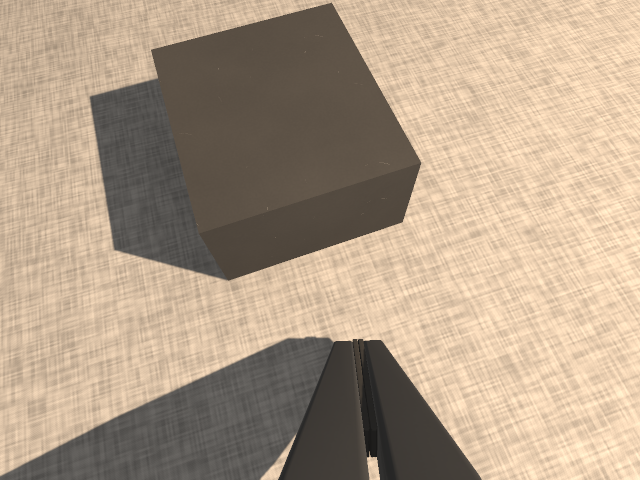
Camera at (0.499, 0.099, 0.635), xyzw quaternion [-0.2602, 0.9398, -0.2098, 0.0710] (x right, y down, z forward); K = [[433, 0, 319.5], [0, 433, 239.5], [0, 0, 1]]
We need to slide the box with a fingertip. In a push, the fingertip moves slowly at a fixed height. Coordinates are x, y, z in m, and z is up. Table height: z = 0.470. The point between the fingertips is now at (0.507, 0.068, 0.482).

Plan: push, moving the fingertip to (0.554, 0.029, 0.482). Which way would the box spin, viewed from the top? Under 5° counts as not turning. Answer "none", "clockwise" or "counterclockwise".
none
